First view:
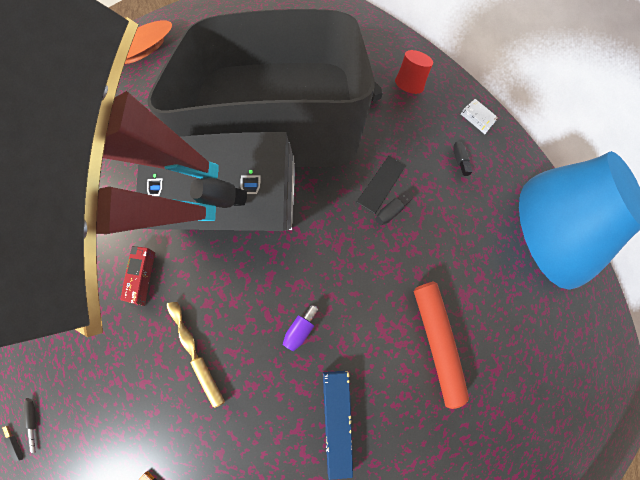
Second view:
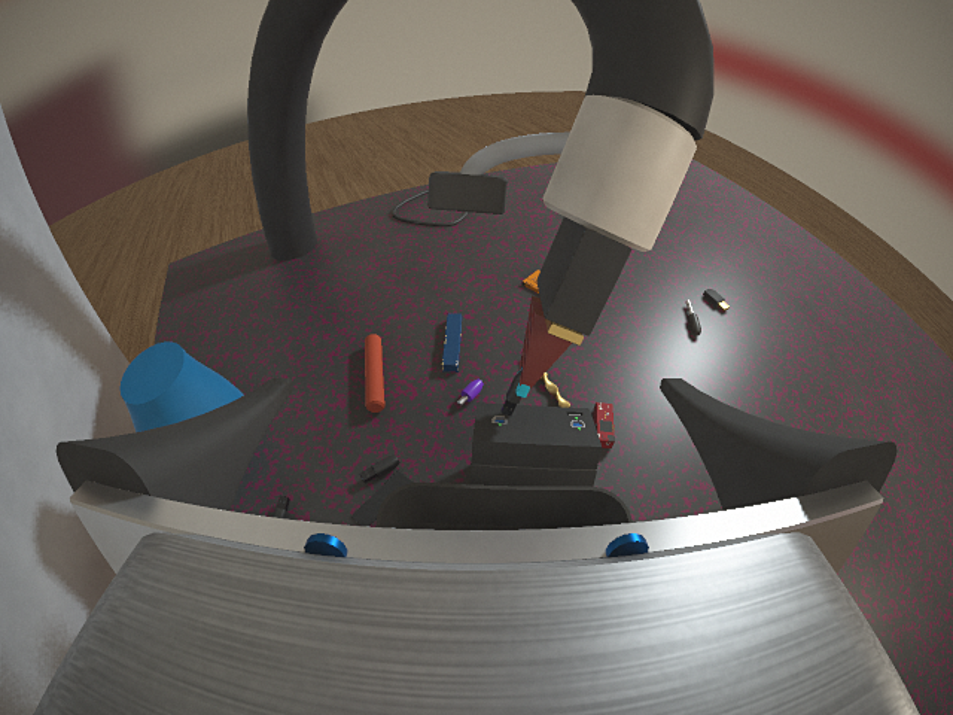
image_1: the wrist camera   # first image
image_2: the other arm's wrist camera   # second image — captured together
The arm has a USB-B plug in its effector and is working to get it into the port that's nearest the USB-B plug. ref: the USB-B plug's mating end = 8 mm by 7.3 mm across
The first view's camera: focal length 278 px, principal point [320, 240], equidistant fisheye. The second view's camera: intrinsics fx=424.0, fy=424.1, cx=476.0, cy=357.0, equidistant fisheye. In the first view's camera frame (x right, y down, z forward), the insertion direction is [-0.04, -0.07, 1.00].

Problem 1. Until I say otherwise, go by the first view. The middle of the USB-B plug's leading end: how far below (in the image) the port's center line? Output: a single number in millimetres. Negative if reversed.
+7.3

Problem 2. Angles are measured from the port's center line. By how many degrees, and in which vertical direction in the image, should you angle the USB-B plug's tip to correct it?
3° up

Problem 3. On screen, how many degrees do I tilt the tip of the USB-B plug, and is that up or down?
3°, up

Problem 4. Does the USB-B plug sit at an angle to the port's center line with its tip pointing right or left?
Right

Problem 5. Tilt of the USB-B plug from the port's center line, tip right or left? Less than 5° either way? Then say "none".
Right

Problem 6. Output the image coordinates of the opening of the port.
[250, 184]

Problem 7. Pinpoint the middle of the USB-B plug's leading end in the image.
[240, 198]

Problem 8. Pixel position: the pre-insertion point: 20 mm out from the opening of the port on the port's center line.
[241, 179]

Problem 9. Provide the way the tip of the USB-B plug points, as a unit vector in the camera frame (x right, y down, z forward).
[0.27, -0.01, 0.96]

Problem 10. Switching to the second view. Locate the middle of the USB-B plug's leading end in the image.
[506, 411]

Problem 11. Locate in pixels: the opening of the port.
[499, 419]

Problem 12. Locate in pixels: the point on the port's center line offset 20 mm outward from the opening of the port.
[501, 395]

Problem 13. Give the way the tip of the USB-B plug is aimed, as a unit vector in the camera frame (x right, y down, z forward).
[-0.35, 0.83, 0.44]

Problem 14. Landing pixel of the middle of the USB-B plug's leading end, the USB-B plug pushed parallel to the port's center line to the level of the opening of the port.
[505, 414]

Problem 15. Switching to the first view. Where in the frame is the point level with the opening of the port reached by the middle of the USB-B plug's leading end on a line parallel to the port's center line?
[241, 199]

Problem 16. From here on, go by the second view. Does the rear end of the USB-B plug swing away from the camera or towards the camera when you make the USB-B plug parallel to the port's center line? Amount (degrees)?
Away, 2°

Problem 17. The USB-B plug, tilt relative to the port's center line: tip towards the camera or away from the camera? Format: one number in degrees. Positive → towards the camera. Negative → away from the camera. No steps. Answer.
-2

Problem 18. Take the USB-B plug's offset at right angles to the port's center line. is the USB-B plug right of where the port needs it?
yes

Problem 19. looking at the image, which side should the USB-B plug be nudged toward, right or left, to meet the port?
left

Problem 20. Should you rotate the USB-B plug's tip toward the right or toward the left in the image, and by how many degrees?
Toward the right, 18°

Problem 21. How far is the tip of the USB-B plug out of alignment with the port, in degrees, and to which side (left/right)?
18 degrees, left
